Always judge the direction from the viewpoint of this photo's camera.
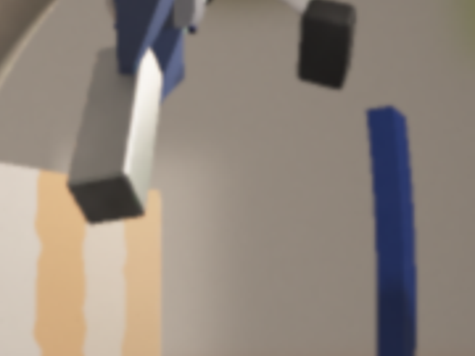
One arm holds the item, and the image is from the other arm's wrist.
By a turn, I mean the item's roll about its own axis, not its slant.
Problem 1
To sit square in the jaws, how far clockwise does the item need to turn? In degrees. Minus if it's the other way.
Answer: 17

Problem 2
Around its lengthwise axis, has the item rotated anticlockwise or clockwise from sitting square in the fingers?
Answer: Anticlockwise
